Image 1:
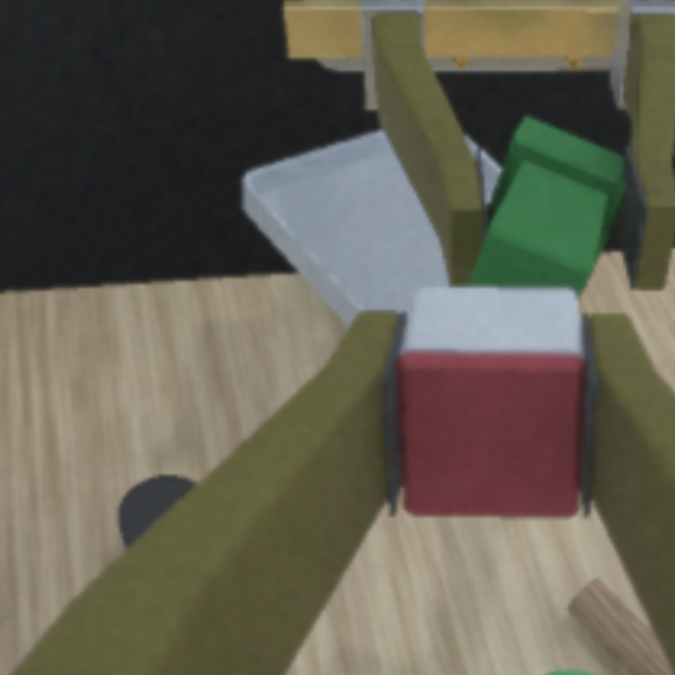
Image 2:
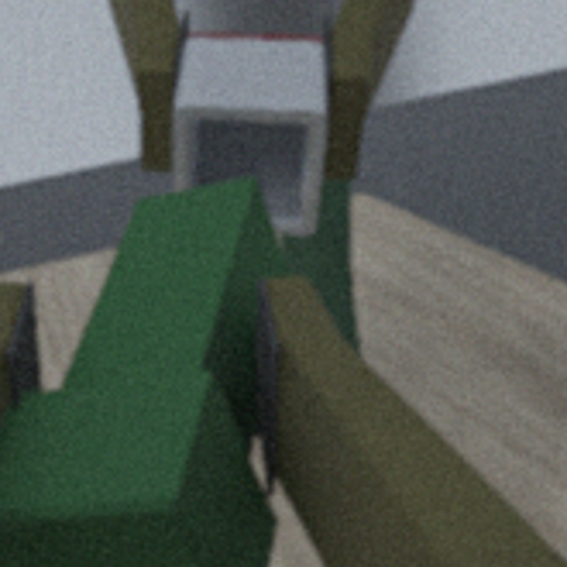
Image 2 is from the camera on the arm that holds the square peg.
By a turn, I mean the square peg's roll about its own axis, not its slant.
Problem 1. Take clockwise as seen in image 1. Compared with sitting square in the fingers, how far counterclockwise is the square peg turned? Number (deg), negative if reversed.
-20
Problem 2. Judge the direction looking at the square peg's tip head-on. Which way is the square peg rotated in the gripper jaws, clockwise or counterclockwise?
Clockwise
